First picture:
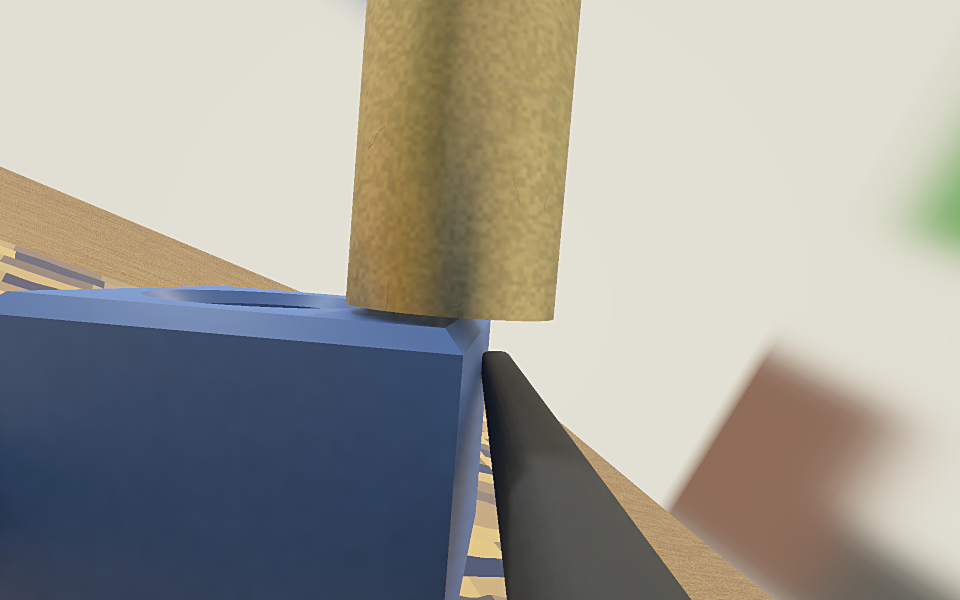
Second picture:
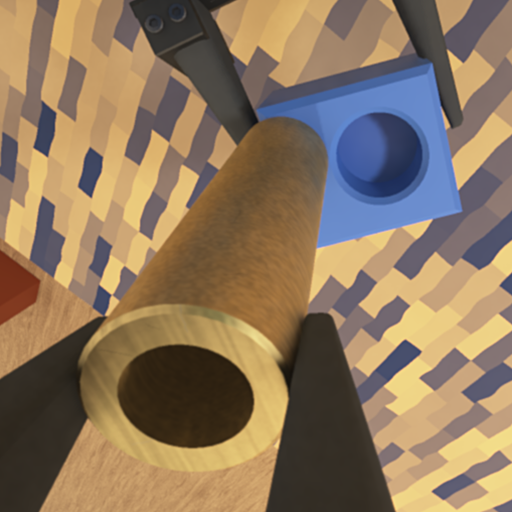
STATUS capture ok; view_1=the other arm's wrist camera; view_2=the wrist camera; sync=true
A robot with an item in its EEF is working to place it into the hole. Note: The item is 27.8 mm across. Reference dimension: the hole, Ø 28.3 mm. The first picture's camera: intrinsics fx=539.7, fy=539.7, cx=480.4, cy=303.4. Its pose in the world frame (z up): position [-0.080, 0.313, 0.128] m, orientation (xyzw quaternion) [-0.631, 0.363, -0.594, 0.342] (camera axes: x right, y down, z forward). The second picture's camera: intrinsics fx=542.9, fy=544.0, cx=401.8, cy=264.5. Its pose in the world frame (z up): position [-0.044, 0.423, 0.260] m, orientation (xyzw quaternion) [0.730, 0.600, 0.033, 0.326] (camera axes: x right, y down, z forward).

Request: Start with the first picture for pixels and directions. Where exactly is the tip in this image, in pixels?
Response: (450, 310)
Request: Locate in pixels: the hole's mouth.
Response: (265, 298)
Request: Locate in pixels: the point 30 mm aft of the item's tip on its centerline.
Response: (468, 86)
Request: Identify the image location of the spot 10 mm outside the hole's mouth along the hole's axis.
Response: (268, 232)
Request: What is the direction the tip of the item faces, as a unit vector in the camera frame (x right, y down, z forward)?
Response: [-0.08, 1.00, 0.04]
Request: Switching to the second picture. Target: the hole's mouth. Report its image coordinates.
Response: (379, 157)
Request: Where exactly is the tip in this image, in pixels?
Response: (284, 160)
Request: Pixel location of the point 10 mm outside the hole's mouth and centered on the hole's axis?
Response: (381, 166)
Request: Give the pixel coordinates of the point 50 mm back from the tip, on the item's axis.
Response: (260, 219)
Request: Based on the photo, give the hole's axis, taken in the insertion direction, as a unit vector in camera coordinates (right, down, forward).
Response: [-0.08, -0.44, 0.90]
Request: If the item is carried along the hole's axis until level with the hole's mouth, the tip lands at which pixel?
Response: (284, 160)
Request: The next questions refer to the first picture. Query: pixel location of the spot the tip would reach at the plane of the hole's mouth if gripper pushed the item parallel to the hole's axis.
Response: (450, 317)
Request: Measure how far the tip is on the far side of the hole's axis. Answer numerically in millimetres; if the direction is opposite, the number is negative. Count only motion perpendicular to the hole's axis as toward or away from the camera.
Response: -16
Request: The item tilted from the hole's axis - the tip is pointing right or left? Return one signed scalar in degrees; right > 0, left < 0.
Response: 0
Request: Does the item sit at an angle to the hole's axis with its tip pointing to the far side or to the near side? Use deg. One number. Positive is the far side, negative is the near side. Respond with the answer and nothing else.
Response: -1
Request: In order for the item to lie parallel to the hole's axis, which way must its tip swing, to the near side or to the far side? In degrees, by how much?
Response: Far side, 1°
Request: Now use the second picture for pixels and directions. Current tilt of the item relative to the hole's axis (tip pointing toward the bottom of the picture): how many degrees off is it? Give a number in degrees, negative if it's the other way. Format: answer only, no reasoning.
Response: -1
